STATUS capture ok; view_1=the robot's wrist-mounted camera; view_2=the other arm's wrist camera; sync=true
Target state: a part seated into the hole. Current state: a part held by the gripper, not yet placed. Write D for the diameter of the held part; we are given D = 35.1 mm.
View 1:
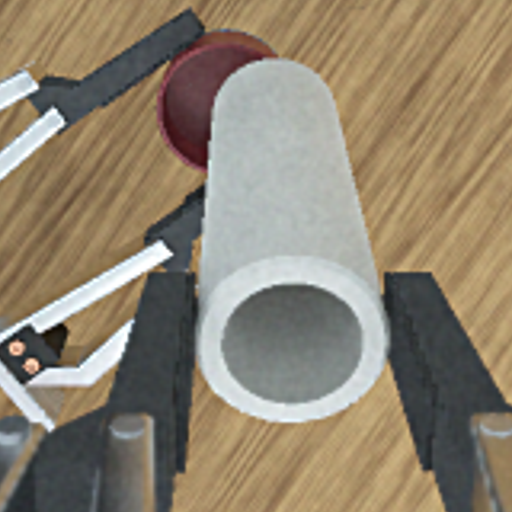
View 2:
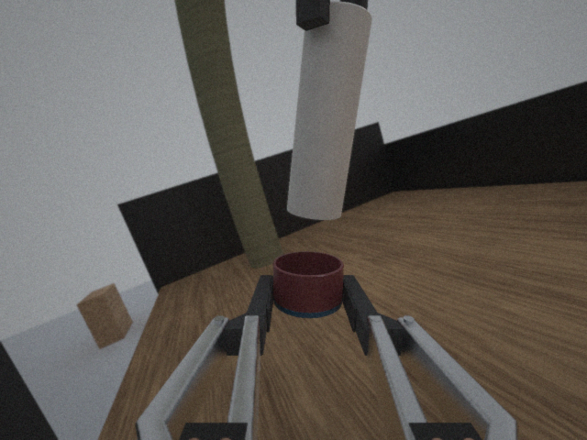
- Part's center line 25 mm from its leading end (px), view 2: (318, 173)
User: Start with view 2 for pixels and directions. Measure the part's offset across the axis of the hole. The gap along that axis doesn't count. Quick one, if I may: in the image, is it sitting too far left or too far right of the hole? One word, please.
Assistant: right
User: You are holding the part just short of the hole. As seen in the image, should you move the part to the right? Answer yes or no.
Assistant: No
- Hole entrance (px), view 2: (308, 262)
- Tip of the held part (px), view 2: (313, 211)
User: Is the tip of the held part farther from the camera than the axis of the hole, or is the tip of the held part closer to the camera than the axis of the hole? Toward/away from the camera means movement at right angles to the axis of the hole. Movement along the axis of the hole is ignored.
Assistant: Farther
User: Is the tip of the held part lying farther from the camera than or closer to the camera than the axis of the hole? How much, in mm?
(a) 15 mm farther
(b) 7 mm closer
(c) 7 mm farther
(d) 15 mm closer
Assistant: a
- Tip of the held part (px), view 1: (274, 117)
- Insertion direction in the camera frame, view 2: [0.00, 0.98, 0.21]
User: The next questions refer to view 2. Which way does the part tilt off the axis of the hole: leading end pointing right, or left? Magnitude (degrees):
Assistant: 6° left
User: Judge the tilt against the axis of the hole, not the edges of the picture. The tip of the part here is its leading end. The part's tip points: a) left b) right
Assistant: a
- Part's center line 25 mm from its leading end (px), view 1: (277, 153)
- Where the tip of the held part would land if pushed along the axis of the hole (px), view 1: (271, 93)
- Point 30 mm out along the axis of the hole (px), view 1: (223, 136)
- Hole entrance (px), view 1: (224, 110)
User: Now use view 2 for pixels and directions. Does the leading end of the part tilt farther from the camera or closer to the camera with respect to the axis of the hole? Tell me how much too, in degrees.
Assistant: 4° farther
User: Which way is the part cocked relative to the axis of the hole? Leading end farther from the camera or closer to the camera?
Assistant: Farther
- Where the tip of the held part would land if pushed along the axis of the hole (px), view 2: (313, 254)
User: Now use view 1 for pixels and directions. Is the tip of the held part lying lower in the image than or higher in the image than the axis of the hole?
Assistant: Higher
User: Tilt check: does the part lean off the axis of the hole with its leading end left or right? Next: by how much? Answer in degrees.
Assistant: 0°
